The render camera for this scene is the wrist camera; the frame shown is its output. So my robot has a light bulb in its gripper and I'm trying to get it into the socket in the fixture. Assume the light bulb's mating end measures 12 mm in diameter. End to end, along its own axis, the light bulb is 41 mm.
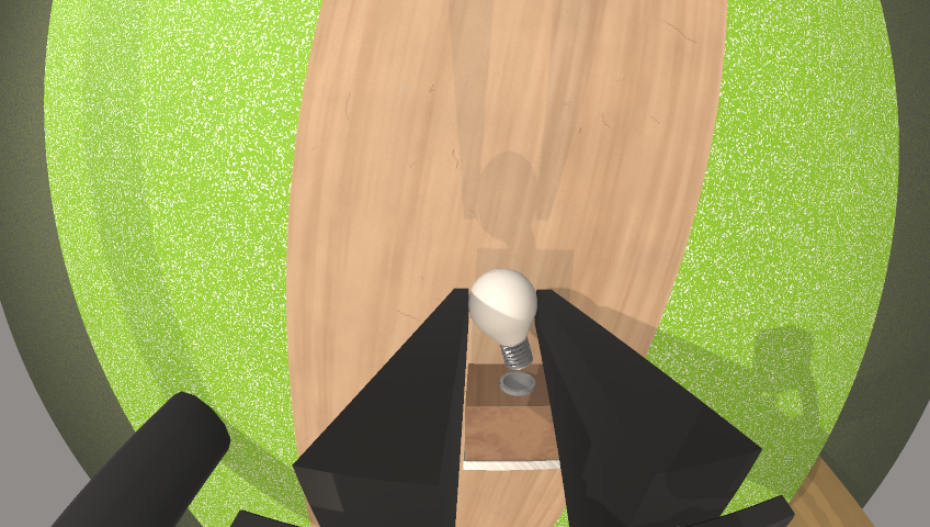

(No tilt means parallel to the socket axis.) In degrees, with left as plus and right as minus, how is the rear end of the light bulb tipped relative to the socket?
+17°
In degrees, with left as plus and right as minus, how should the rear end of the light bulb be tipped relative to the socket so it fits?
-17°
